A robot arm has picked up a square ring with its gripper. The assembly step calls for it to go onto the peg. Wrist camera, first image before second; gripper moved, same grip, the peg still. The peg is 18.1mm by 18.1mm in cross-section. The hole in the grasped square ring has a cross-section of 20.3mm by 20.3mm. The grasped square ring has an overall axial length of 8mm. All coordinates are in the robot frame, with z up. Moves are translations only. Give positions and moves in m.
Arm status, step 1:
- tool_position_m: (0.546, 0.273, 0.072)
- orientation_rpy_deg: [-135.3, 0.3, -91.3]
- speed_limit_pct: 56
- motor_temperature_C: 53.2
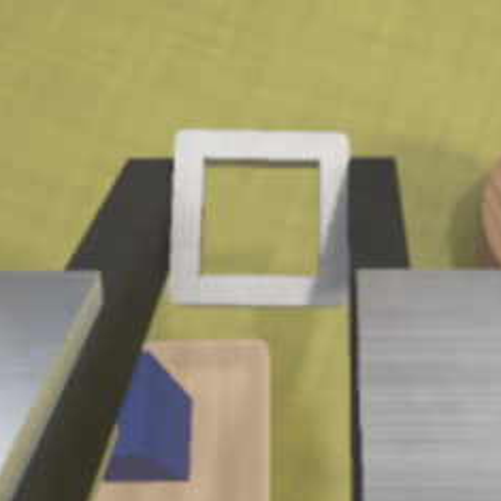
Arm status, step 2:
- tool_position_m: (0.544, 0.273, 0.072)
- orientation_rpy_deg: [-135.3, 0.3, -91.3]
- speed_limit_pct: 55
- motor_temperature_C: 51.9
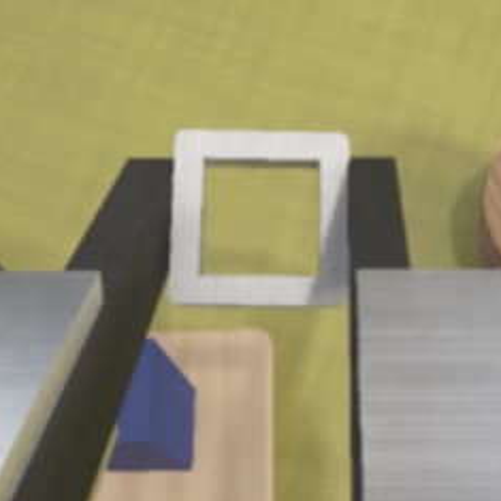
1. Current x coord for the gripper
0.544

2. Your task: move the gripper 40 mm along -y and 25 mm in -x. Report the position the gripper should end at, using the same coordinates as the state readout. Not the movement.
(0.519, 0.233, 0.072)

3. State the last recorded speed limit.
55%
